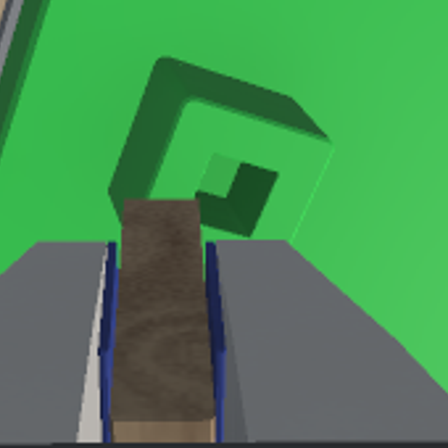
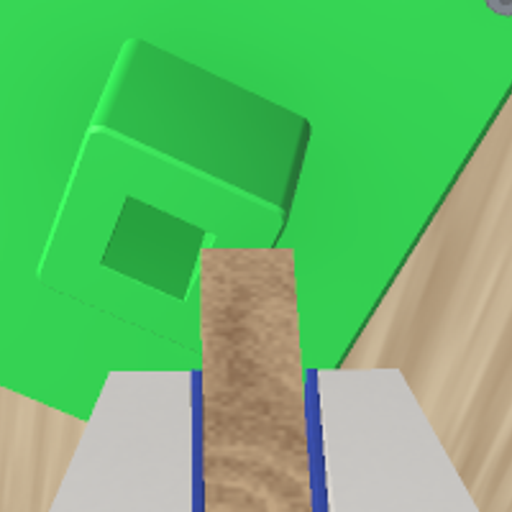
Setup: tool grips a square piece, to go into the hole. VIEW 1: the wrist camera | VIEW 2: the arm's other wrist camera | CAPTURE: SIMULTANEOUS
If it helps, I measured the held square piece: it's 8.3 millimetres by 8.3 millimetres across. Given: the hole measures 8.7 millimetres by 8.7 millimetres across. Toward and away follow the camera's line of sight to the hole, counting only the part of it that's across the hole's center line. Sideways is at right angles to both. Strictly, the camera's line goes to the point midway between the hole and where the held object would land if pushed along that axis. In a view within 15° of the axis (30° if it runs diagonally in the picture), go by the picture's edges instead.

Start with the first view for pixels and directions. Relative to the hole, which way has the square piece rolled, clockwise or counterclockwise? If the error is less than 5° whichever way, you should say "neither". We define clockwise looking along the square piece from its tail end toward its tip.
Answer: counterclockwise
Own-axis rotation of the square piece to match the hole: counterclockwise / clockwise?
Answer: clockwise
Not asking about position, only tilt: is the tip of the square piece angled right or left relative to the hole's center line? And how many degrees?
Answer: right, 9.9°
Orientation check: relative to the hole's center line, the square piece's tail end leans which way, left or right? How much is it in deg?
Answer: left, 9.9°
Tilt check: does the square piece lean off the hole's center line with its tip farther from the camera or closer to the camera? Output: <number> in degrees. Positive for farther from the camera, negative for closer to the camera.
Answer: +6.2
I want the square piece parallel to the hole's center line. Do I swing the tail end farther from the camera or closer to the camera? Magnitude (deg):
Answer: farther, 6.2°
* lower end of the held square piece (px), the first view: [161, 231]
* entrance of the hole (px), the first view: [231, 196]
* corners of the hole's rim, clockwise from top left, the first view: [212, 153], [278, 172], [250, 237], [184, 220]
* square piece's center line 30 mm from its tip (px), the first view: [162, 375]
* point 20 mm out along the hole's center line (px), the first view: [282, 276]
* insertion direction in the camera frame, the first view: [-0.22, -0.53, 0.82]
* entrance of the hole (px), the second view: [156, 250]
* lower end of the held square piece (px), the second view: [245, 283]
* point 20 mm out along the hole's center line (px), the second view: [108, 391]
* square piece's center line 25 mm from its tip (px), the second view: [254, 482]
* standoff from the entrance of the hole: 5 mm
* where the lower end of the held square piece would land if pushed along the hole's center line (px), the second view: [254, 251]
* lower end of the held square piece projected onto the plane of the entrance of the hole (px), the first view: [153, 213]
